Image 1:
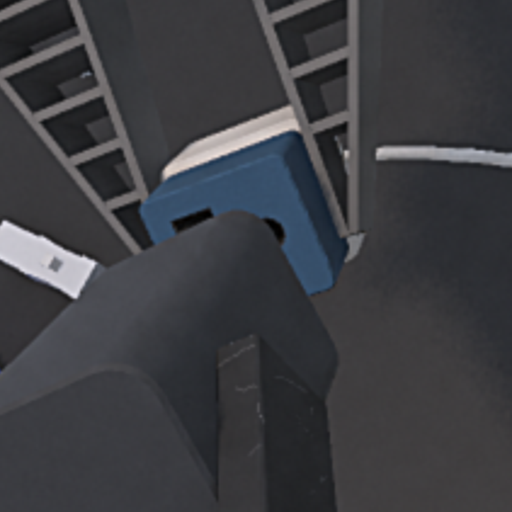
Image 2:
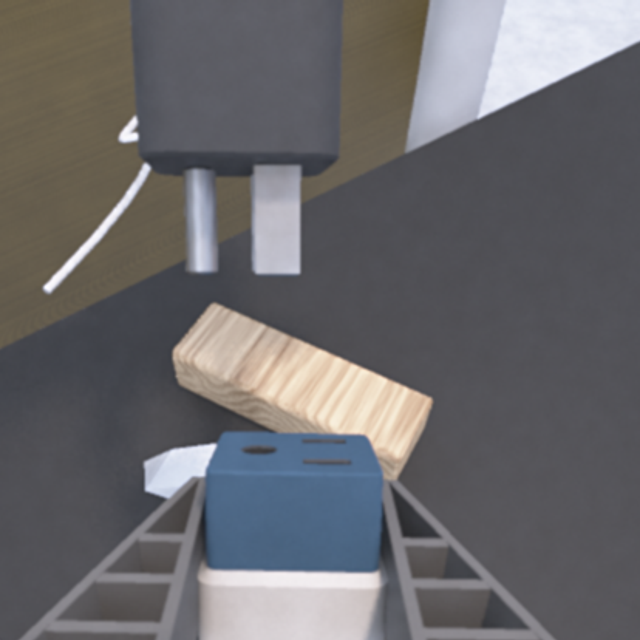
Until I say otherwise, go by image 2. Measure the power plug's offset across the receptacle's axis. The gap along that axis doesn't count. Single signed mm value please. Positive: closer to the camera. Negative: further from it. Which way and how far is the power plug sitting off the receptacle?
1.1

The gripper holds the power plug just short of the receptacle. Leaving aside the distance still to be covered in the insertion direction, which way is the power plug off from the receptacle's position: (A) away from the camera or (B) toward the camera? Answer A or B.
B

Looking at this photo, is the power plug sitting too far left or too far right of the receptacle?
It's sitting too far left.

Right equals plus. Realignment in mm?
8.7 mm

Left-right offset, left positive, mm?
8.7 mm
